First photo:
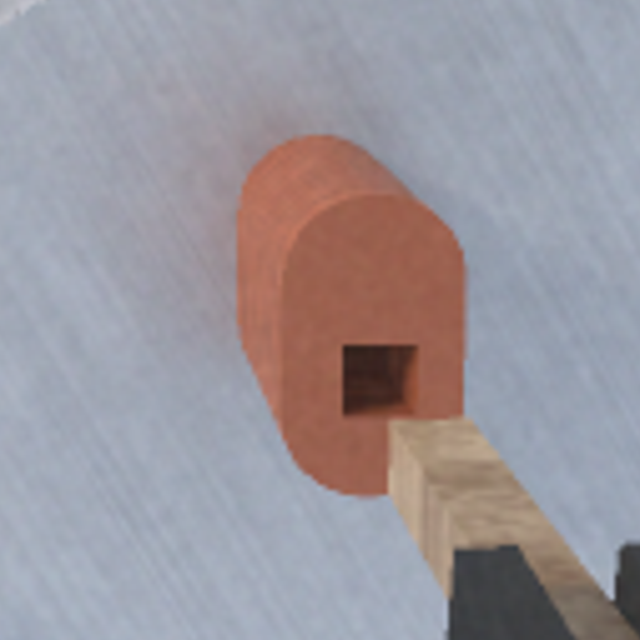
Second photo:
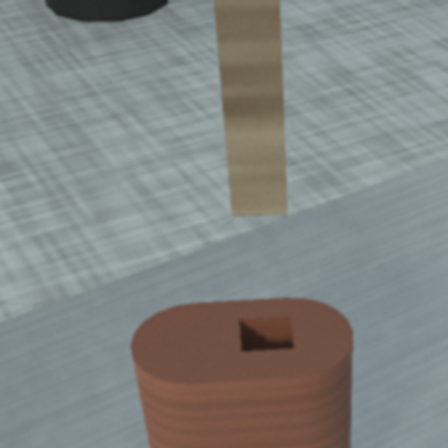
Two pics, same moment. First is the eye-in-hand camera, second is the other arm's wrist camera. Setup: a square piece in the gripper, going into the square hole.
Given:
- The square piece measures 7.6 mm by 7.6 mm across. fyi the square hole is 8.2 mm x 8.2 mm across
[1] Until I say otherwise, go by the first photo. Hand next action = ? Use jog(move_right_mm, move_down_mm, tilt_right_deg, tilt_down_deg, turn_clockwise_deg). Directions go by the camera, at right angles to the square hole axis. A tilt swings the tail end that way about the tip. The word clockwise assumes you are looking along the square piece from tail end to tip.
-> jog(0.1, 0.0, 0, 0, 0)
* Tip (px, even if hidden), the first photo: [428, 455]
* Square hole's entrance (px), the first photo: [379, 380]
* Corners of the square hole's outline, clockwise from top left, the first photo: [342, 345], [418, 343], [416, 415], [341, 417]
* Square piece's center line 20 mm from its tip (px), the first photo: [482, 538]
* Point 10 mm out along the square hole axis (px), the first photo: [399, 410]
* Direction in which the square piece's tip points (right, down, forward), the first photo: [-0.01, -0.19, 0.98]
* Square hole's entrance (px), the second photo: [266, 333]
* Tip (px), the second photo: [258, 202]
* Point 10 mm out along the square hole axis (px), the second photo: [263, 280]
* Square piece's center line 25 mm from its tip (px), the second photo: [247, 16]
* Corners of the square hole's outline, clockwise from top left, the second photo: [239, 319], [290, 316], [294, 348], [241, 352]
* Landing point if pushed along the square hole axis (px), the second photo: [266, 333]
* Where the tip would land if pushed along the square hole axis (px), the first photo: [379, 380]
